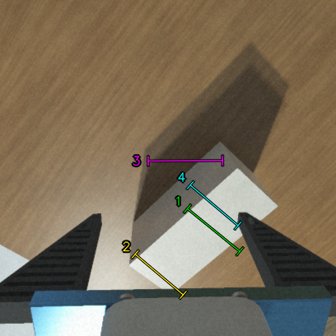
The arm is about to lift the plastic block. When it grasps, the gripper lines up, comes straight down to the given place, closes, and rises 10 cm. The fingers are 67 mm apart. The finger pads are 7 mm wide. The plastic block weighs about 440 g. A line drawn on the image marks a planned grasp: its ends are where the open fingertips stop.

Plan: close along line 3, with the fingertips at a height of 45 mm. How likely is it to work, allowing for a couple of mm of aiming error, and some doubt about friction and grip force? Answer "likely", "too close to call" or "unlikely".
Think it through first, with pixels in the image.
Open fingertips: [148, 160] and [222, 160]
Way in: a finger hits the plastic block at [230, 173].
Answer: unlikely
